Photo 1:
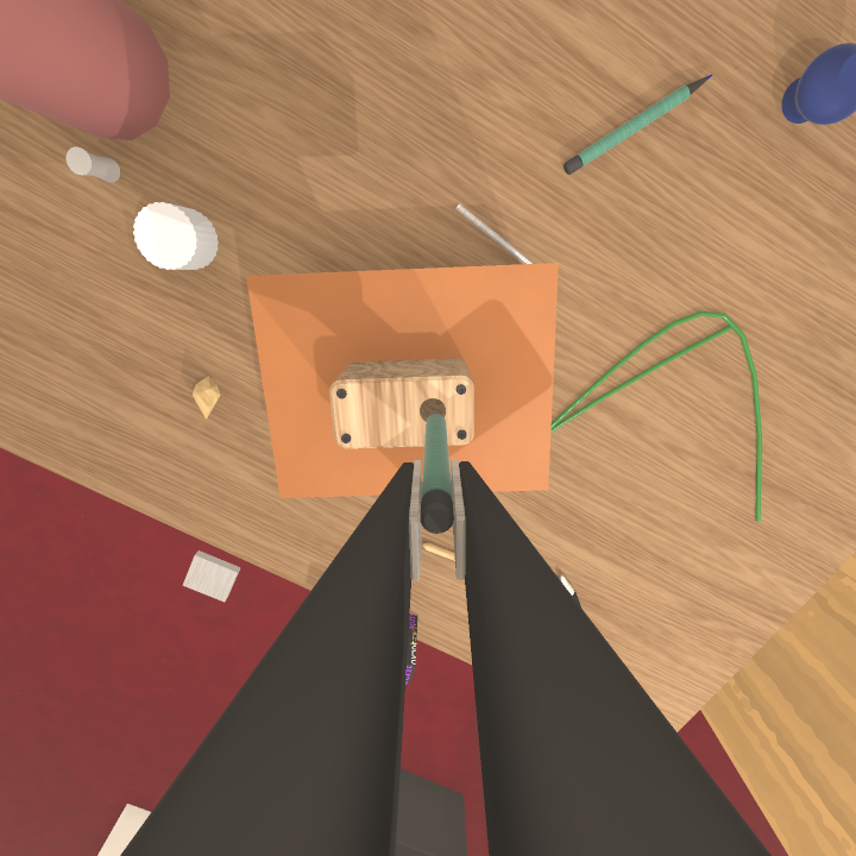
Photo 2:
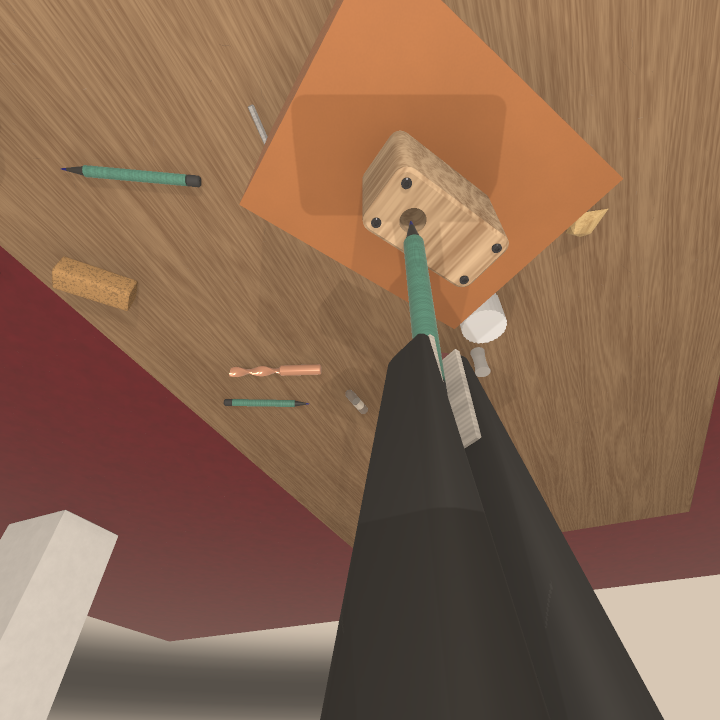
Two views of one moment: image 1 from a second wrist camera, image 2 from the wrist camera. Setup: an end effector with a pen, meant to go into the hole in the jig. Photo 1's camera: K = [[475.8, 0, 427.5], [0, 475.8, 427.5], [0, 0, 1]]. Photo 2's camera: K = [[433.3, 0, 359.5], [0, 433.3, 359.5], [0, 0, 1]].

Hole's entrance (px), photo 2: [412, 220]
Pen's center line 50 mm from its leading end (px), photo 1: [436, 453]
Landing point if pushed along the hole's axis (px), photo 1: [435, 411]
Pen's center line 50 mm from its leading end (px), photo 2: [420, 300]
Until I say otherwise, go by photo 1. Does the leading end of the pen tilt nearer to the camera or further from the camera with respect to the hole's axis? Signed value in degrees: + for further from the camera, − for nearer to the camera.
2
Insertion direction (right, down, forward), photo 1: [0.01, -0.32, 0.95]
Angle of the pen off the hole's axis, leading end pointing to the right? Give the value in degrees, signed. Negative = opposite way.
0
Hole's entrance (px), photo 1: [432, 411]
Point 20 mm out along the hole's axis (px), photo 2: [417, 246]
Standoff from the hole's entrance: 2 mm
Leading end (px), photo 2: [410, 221]
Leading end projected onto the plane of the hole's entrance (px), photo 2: [410, 219]
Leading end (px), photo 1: [435, 412]
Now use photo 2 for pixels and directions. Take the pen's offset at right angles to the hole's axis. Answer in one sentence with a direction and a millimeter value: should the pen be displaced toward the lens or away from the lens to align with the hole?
It should be displaced 1 mm away from the lens.
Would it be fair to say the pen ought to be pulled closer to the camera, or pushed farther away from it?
pushed
